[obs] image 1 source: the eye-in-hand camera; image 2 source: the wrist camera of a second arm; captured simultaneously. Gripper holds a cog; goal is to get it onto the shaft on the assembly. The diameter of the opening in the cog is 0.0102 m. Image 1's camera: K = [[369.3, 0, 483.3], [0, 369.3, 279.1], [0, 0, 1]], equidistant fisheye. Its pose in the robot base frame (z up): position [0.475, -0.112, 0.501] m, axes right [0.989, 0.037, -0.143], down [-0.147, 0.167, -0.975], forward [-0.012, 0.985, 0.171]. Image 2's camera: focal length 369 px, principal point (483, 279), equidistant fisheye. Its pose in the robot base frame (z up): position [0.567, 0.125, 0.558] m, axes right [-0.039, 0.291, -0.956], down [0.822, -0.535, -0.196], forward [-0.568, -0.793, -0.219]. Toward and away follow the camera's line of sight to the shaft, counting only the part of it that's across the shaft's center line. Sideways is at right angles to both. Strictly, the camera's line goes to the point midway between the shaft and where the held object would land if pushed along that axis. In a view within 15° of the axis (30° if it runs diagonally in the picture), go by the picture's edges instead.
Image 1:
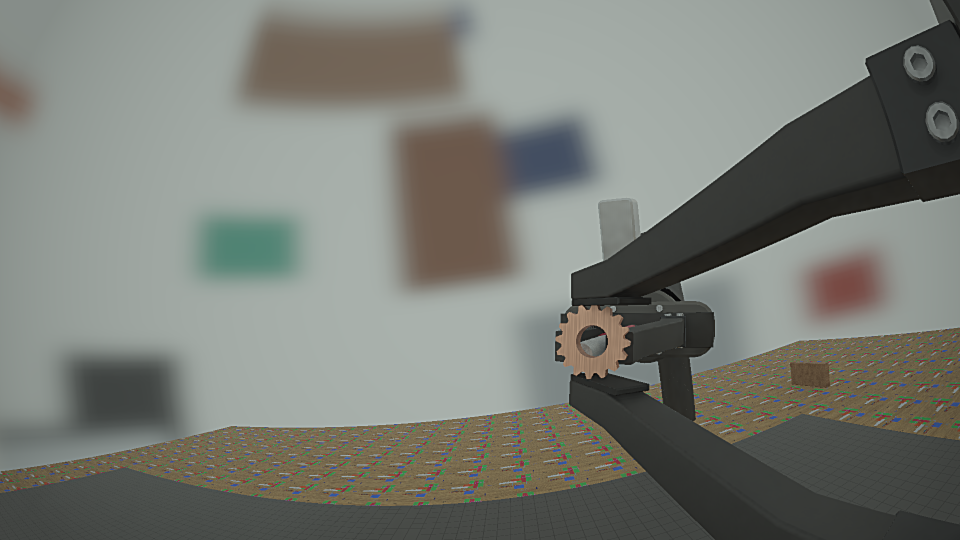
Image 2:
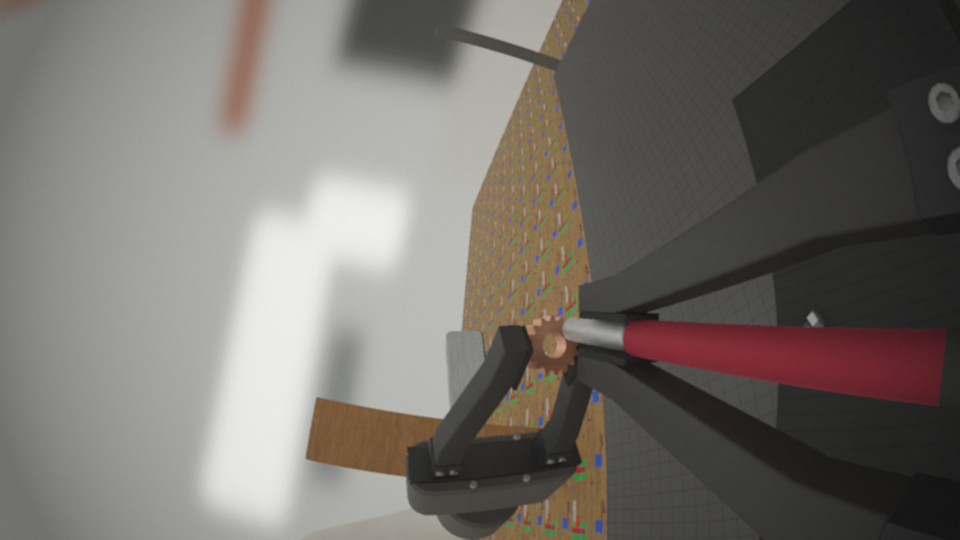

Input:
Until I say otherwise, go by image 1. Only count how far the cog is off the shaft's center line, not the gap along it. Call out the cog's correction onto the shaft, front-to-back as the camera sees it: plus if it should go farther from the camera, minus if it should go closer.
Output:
+8.2 mm

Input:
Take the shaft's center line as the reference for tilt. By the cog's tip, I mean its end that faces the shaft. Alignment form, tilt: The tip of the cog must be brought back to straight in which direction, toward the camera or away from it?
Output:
The tip must be brought back 6° toward the camera.

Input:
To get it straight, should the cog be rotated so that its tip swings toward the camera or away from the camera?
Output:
Toward the camera
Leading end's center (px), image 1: (595, 340)
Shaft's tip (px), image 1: (578, 356)
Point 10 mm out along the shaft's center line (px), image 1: (569, 360)
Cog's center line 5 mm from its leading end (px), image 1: (593, 341)
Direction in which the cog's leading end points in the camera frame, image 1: [0.44, 0.13, 0.89]
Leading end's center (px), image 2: (554, 345)
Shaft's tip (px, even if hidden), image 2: (571, 328)
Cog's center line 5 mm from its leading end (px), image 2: (548, 345)
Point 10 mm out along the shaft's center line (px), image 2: (560, 327)
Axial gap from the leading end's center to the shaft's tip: 2.7 mm
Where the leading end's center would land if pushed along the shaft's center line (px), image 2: (557, 346)
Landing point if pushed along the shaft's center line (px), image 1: (597, 340)

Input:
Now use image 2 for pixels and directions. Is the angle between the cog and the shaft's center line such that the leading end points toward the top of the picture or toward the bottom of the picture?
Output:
Up

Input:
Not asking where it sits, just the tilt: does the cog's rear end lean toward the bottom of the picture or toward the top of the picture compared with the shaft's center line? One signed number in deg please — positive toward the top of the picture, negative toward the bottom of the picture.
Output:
-6
